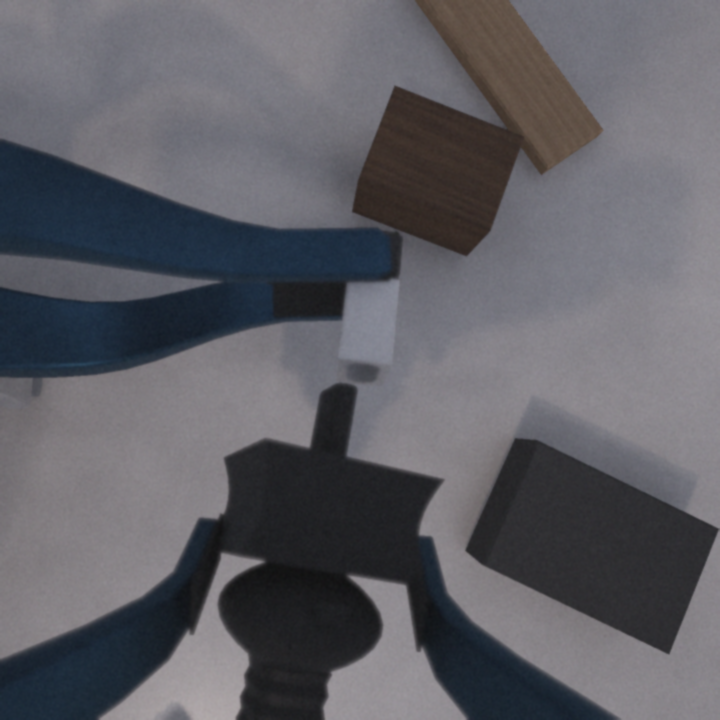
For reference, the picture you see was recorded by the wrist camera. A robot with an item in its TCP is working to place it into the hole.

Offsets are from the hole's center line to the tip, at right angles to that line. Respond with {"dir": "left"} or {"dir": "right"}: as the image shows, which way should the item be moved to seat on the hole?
{"dir": "right"}

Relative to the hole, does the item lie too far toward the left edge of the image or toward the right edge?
It lies too far toward the left edge.

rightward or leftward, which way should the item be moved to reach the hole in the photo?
rightward

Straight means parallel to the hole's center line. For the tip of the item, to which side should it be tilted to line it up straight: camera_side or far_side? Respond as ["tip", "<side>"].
["tip", "camera_side"]

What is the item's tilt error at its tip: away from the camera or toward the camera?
The tip is off by 2° away from the camera.

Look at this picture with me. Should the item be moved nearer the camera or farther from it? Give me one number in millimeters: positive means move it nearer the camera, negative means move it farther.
+2 mm

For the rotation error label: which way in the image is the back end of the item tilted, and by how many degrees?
Left, 4°

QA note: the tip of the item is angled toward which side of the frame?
Right

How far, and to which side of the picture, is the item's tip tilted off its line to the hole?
4° to the right
